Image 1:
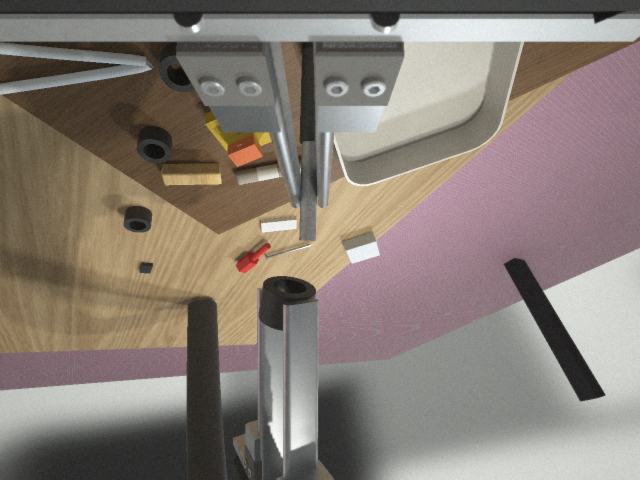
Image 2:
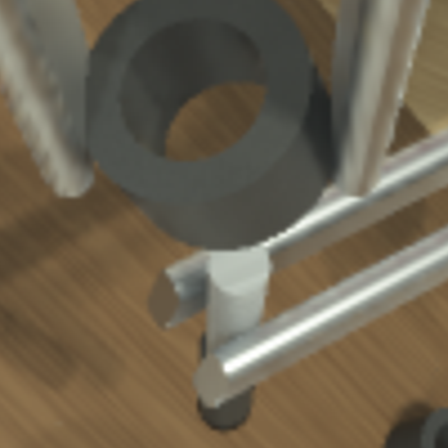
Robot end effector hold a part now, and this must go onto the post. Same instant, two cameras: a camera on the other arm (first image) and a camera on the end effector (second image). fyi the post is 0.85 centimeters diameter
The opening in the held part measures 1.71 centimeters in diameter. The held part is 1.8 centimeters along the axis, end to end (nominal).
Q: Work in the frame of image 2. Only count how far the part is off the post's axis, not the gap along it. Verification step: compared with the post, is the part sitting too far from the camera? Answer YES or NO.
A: YES

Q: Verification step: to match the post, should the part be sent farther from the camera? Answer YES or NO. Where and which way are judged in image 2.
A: NO

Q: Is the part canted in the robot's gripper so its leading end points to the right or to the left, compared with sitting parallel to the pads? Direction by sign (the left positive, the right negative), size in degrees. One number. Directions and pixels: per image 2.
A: -13

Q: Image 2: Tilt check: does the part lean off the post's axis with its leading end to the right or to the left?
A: right

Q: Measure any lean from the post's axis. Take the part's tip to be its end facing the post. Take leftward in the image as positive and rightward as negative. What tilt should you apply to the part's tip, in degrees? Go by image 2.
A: 16°
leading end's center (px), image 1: (289,286)
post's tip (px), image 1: (307,240)
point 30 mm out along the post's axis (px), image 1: (305,298)
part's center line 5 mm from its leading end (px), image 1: (288,295)
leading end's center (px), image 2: (231,146)
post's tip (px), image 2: (239,265)
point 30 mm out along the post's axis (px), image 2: (247,193)
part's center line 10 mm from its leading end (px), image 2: (210,115)
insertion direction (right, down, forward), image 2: [-0.05, 0.22, 0.97]
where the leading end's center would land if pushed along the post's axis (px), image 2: (227,207)
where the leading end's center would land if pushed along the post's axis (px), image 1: (291,240)
